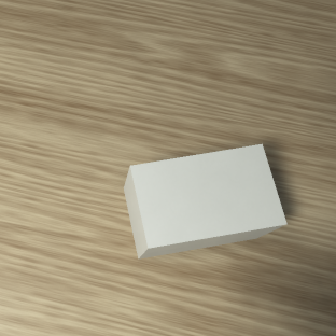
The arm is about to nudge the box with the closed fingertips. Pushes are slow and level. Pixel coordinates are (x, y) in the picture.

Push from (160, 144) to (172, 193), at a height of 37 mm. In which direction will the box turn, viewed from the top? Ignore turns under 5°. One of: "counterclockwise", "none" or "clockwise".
counterclockwise
